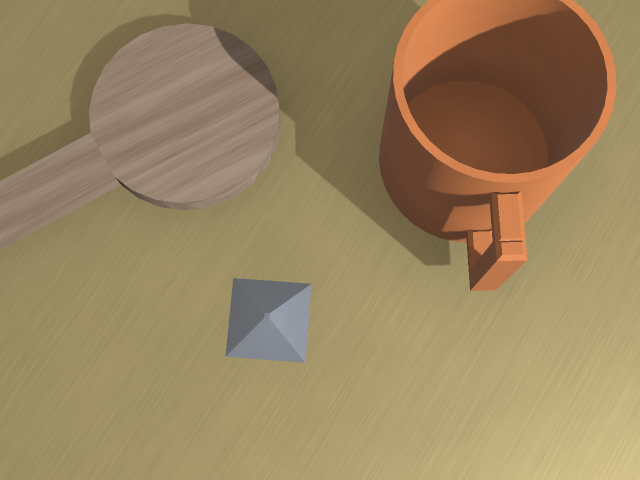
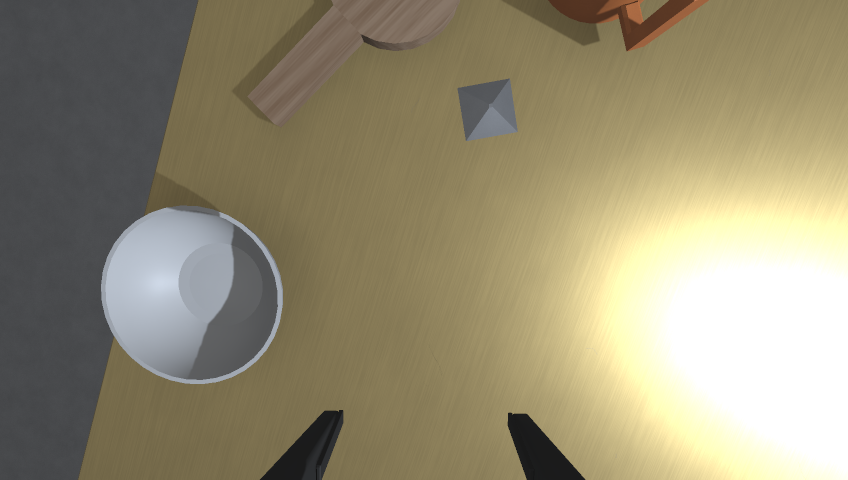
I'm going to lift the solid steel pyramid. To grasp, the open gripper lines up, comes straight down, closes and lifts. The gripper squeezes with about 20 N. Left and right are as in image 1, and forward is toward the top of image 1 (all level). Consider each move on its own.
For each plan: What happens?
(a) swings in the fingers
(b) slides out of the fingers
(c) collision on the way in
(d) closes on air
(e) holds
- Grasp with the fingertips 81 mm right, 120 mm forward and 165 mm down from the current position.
b
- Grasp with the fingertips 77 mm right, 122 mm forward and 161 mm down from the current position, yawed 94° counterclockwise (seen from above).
b
